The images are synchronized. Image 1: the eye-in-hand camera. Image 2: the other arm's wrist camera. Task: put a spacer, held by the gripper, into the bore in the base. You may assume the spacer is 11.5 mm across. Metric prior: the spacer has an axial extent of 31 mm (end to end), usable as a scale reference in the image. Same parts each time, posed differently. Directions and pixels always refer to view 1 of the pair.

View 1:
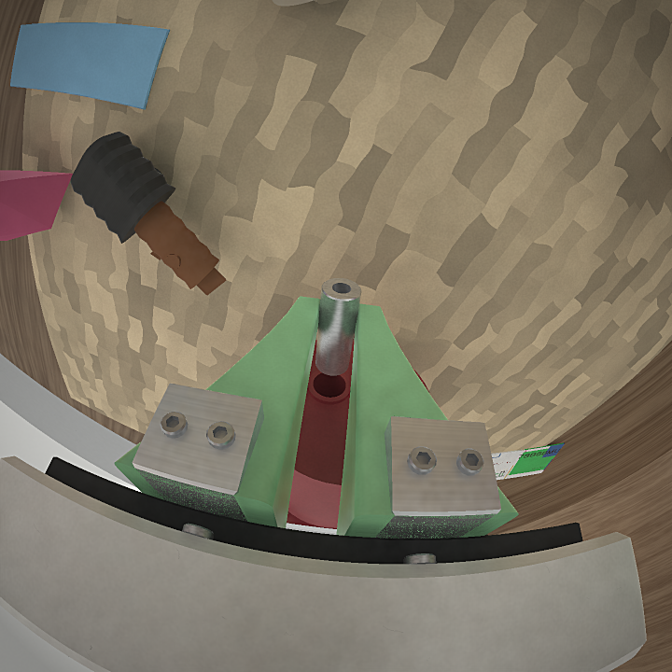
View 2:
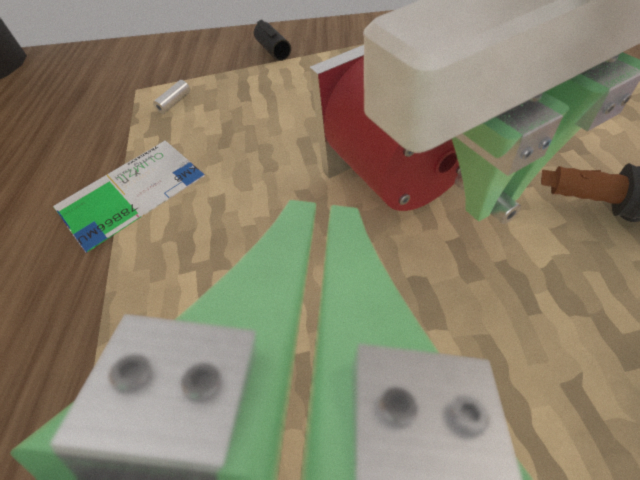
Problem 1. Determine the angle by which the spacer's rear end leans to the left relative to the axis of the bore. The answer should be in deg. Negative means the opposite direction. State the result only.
0.0
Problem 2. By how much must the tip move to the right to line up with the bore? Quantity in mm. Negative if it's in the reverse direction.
0
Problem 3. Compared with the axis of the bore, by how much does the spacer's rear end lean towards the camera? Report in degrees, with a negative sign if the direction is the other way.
0.0
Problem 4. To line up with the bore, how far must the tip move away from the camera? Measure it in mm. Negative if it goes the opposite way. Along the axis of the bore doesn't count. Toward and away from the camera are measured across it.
0

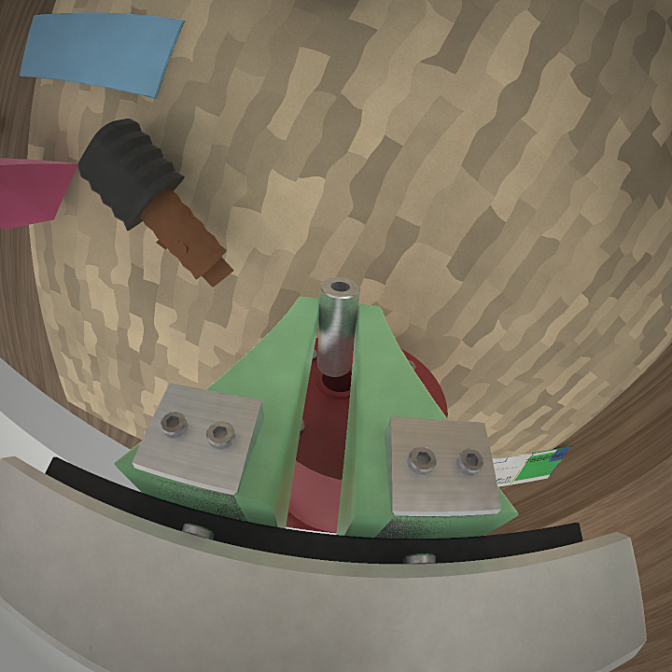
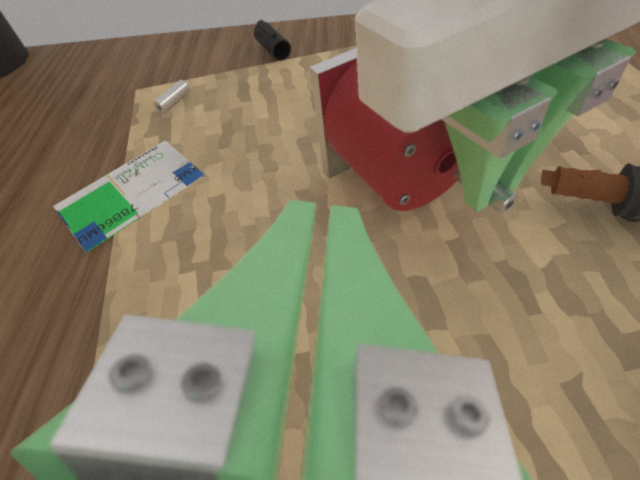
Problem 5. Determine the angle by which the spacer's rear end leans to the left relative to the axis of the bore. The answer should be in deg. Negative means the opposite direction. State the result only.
2.2
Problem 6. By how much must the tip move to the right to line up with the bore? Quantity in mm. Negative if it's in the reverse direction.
2

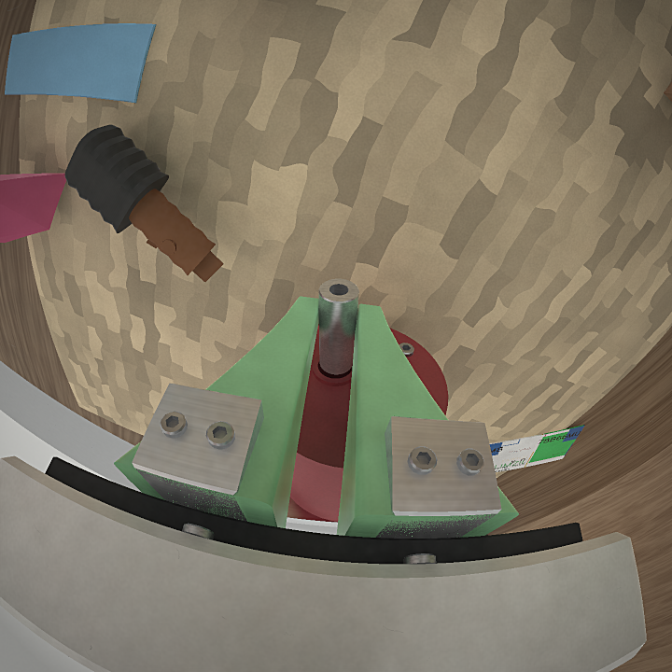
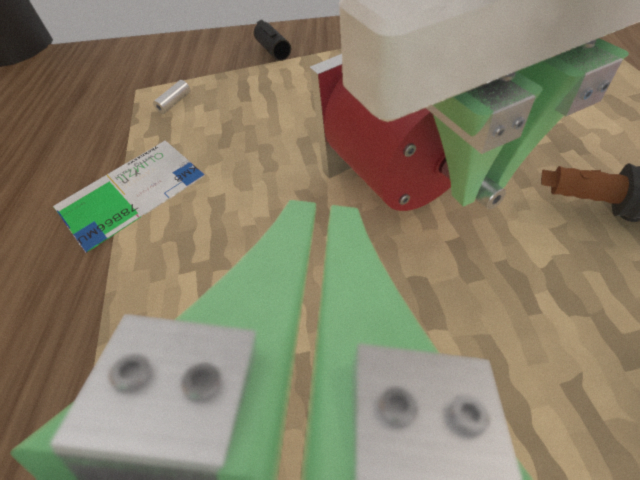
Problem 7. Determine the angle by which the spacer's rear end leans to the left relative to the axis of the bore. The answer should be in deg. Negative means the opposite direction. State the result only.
0.1
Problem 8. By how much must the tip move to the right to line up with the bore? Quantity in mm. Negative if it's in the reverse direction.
0
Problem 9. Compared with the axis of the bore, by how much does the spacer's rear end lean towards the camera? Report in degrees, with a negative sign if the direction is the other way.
3.6
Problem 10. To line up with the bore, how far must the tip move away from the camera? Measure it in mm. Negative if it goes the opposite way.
0

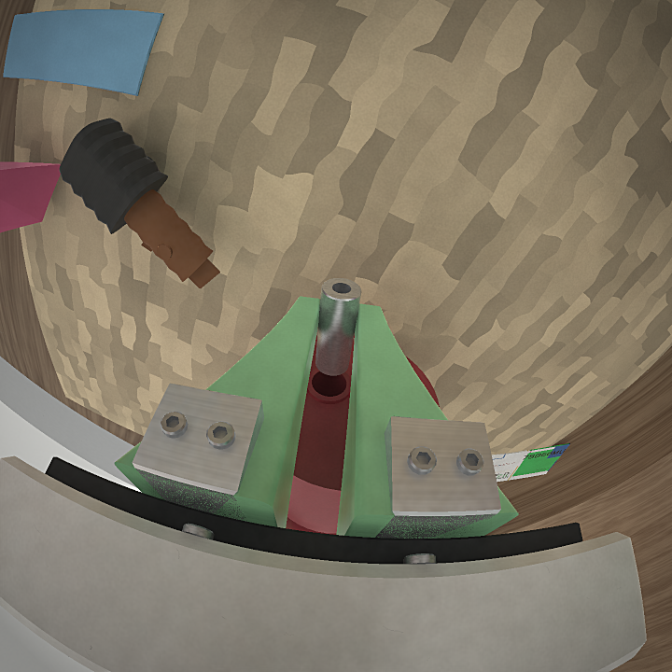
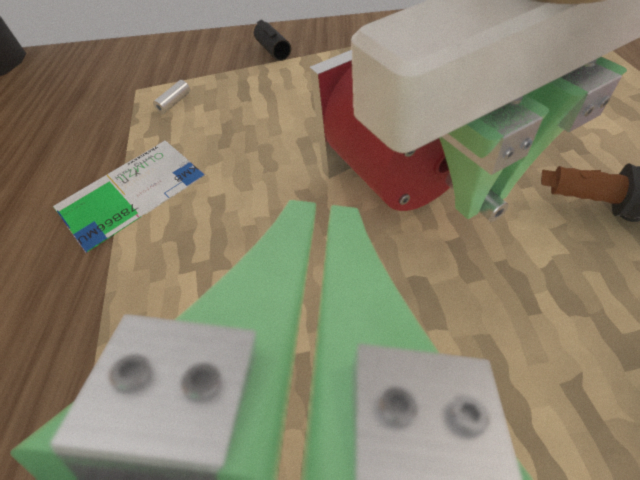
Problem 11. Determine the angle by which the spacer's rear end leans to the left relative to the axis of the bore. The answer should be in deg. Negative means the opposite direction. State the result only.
0.0
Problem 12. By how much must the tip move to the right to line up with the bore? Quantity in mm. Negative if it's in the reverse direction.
0
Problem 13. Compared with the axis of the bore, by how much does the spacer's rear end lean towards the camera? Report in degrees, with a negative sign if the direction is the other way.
0.0
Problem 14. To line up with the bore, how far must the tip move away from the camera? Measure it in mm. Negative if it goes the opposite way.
-4

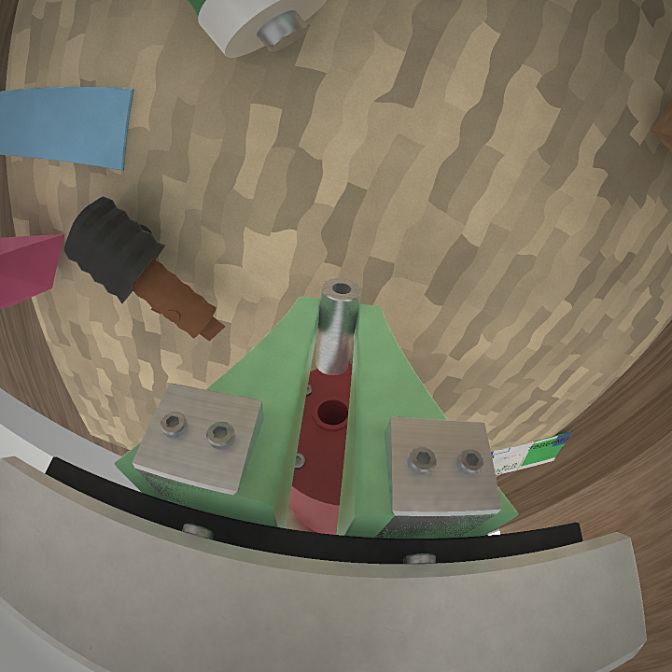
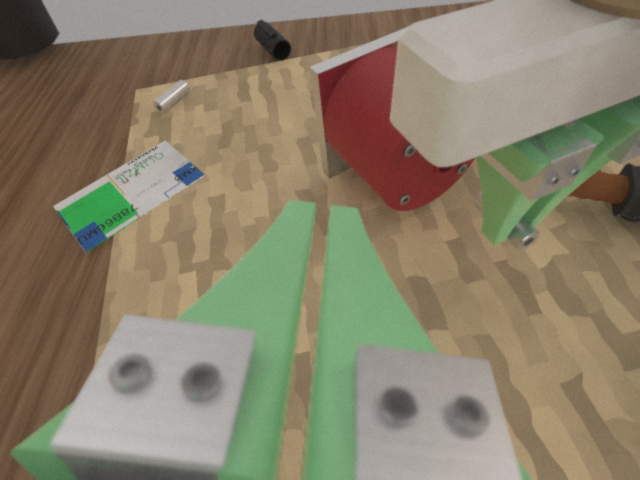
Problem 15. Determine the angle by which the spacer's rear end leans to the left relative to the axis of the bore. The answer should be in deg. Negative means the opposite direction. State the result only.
-5.6
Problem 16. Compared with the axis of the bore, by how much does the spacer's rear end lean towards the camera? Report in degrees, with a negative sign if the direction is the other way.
0.7
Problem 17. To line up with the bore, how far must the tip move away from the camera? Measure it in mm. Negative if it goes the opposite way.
-3
